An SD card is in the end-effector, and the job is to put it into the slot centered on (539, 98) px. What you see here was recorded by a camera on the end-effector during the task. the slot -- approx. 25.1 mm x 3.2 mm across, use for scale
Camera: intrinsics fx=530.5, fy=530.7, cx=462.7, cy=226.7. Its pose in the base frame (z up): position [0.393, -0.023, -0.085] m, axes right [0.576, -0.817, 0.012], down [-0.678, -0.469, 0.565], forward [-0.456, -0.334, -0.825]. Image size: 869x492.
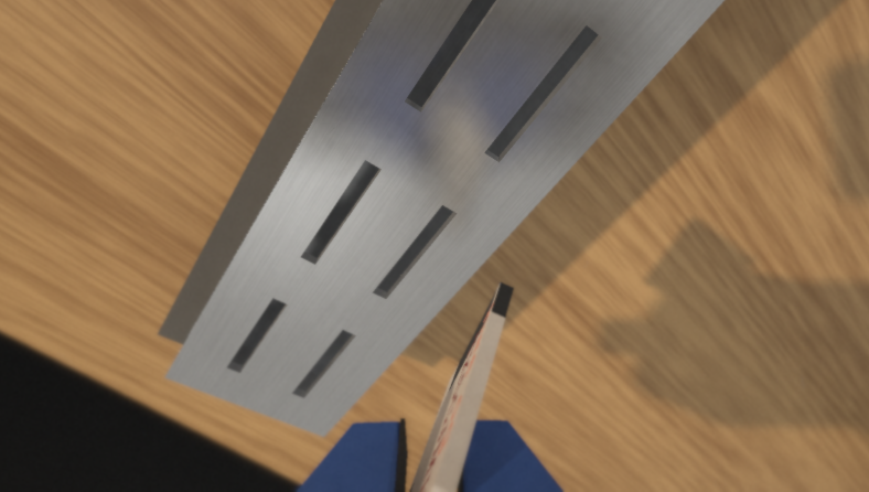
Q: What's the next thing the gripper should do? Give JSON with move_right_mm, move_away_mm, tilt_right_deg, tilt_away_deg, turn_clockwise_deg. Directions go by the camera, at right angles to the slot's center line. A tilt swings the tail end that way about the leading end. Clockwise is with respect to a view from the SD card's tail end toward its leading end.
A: {"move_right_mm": 14.9, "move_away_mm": -27.9, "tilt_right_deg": 15, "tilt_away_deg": 5, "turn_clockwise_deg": 16}

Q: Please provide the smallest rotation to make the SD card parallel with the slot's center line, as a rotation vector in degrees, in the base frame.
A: [14, 7, 0]

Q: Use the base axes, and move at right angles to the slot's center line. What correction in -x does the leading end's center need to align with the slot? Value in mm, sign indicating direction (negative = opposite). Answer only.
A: -30

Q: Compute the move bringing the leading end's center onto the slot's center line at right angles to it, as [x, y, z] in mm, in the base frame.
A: [30.2, 9.3, 0.0]

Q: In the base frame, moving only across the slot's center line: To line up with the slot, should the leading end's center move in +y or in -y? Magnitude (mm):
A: +y, 9 mm

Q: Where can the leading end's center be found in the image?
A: (479, 337)

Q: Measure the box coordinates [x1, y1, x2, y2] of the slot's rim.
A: [484, 25, 602, 162]

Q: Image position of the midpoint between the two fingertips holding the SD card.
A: (431, 435)

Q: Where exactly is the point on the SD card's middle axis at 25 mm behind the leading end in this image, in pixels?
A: (430, 484)

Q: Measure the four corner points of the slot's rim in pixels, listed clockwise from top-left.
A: (586, 25), (602, 37), (499, 162), (484, 152)

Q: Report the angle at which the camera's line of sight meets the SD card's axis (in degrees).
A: 45.1°

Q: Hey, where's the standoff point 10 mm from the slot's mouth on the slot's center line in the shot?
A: (548, 124)

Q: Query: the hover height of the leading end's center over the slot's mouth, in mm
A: 22 mm

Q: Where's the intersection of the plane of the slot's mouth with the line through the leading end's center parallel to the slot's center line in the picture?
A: (474, 252)
